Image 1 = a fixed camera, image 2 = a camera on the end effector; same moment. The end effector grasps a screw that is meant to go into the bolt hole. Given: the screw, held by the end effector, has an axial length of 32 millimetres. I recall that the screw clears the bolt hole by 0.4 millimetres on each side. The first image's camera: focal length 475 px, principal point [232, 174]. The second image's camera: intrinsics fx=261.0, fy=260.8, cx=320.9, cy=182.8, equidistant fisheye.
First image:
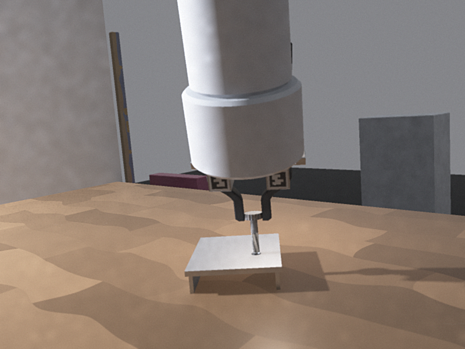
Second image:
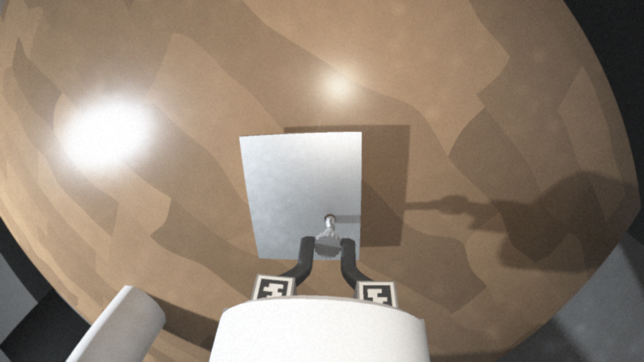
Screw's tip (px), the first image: [256, 252]
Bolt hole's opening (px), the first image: [256, 253]
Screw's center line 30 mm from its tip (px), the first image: [253, 215]
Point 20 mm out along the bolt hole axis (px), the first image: [254, 229]
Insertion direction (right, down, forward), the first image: [0.08, 0.99, 0.15]
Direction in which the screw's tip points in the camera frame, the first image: [0.09, 0.99, 0.10]
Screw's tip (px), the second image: [330, 220]
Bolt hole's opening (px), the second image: [330, 219]
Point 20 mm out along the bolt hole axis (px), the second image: [328, 236]
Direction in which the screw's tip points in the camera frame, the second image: [0.08, -0.32, 0.94]
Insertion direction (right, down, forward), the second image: [0.07, -0.36, 0.93]
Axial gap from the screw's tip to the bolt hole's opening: 1.2 mm
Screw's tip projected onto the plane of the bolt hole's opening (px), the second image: [330, 219]
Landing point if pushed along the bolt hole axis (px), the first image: [256, 253]
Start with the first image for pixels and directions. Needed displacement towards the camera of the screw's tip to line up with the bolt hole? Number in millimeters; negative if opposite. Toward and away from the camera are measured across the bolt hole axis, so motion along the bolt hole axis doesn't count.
0.0
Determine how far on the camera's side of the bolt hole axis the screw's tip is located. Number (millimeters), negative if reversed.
0.0
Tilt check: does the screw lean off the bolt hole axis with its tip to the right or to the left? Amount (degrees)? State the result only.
Right, 0.7°
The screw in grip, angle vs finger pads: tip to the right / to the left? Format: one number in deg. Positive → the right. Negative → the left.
1.8
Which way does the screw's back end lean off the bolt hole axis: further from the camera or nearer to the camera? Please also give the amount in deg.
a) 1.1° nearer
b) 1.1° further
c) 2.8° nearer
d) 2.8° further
d
